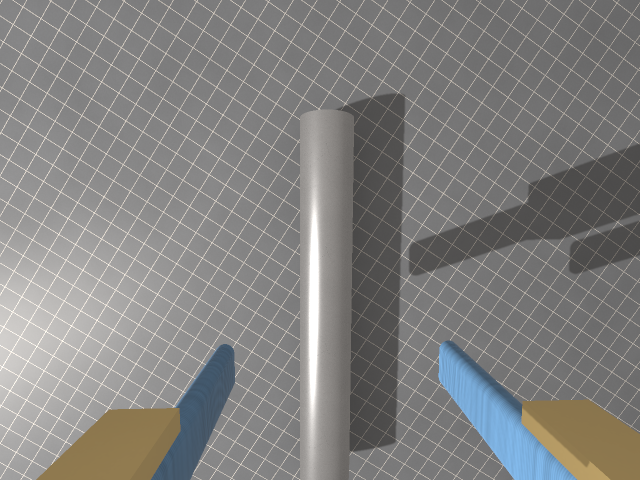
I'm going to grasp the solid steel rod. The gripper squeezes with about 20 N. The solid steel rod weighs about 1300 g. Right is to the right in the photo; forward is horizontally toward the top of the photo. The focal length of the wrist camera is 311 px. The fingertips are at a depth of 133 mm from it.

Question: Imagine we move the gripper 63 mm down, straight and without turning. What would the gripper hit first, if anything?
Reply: Nothing

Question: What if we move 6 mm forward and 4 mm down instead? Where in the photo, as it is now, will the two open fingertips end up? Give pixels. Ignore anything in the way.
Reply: (237, 348) and (434, 345)

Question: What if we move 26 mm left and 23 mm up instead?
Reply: (144, 398) and (391, 393)
